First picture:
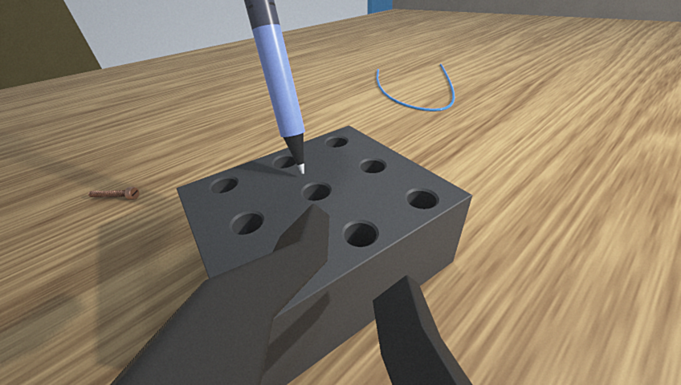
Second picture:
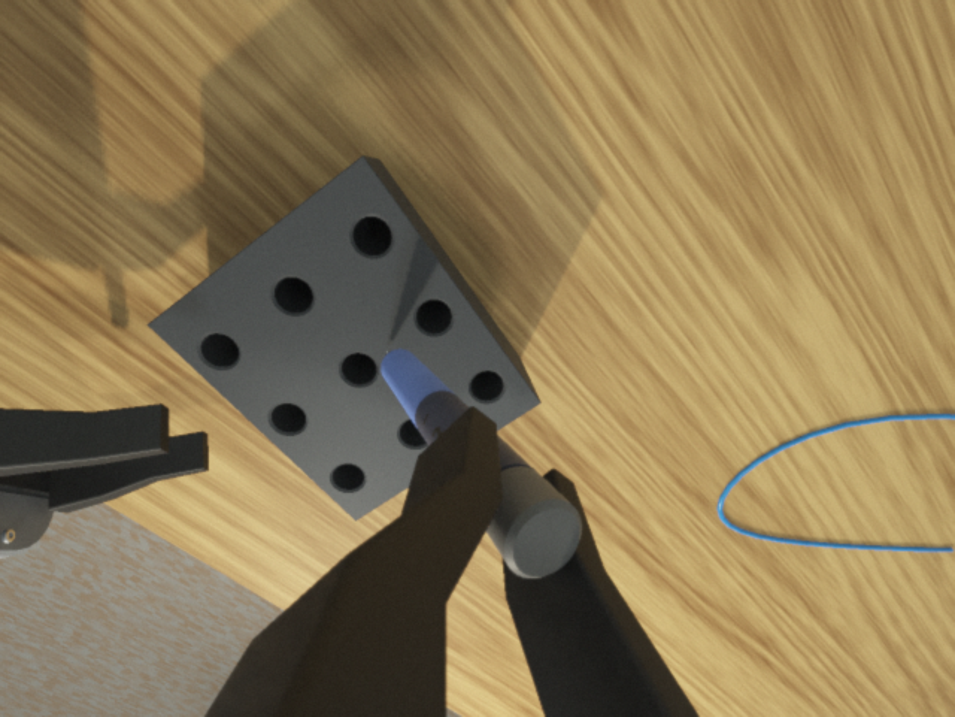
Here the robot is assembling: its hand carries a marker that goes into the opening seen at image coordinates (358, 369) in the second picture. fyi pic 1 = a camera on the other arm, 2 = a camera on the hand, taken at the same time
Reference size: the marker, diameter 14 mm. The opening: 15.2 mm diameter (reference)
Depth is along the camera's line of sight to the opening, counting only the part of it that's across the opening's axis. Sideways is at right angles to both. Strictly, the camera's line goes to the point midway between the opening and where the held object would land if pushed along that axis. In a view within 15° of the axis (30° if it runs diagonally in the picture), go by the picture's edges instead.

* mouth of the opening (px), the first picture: (316,190)
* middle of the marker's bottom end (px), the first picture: (302,173)
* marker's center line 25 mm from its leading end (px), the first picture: (292,131)
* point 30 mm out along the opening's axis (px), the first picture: (309,143)
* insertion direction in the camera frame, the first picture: [0.06, 0.78, 0.62]
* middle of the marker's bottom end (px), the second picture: (387,353)
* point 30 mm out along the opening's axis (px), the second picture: (346,401)
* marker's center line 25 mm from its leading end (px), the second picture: (400,367)
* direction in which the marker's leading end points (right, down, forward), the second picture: [-0.36, -0.23, 0.90]
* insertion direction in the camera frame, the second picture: [-0.09, -0.38, 0.92]
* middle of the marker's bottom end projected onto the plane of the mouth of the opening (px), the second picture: (388,350)
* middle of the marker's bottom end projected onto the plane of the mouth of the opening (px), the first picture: (303,177)

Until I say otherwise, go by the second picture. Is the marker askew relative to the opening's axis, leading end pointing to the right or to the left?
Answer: left

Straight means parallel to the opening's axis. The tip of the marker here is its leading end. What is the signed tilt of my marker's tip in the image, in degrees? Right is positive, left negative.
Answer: -13°

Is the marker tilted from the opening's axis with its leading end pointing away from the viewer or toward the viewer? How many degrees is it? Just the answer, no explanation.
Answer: 13 degrees away

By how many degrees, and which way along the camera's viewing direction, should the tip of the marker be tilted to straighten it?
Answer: 13° toward the camera

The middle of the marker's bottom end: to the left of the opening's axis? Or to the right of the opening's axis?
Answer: right

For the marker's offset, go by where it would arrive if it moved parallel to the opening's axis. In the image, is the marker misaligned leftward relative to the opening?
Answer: No

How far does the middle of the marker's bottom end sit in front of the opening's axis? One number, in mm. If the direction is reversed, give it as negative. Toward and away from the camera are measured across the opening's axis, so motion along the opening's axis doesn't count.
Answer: 13

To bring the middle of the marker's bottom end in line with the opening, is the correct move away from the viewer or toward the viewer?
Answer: away

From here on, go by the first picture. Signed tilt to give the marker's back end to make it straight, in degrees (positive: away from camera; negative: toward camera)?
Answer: -18°
